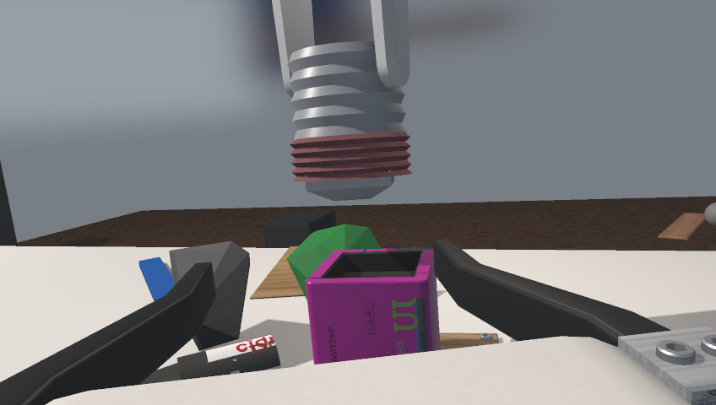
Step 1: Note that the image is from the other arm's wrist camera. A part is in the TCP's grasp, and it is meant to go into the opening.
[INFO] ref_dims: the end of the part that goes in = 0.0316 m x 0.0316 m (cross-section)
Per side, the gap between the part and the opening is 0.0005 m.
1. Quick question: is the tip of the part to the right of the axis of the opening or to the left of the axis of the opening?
left
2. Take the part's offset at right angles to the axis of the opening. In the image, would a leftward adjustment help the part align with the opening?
No
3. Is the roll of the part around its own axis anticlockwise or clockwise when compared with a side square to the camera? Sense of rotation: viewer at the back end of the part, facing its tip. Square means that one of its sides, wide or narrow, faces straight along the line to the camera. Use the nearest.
clockwise
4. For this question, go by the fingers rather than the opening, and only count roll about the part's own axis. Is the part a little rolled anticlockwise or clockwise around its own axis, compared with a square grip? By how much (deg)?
anticlockwise, 30 deg
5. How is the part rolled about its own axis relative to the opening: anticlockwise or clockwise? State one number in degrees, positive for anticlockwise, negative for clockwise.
6
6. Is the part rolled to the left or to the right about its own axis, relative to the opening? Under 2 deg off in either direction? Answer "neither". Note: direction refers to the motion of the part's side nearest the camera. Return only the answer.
right
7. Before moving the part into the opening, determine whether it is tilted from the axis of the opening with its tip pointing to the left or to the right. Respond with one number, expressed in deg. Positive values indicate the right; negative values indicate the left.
-1
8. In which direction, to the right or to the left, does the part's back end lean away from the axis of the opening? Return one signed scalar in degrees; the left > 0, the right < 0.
-1
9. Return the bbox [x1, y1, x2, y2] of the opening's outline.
[322, 250, 420, 277]
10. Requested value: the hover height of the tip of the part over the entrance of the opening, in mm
24.4 mm
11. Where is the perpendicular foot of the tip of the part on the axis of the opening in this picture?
(369, 201)
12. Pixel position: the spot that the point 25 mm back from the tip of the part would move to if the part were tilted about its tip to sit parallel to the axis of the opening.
(349, 135)
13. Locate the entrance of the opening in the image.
(374, 263)
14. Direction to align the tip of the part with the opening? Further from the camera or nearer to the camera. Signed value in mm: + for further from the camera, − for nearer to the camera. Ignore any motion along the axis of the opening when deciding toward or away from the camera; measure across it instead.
-10.6
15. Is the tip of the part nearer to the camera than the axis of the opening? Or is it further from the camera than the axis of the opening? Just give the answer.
further
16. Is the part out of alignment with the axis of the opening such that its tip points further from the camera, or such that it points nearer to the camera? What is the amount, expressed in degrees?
nearer, 4 deg
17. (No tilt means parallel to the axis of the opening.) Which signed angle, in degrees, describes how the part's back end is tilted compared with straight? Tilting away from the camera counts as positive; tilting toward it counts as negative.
+4°
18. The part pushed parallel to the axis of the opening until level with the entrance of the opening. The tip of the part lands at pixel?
(359, 257)
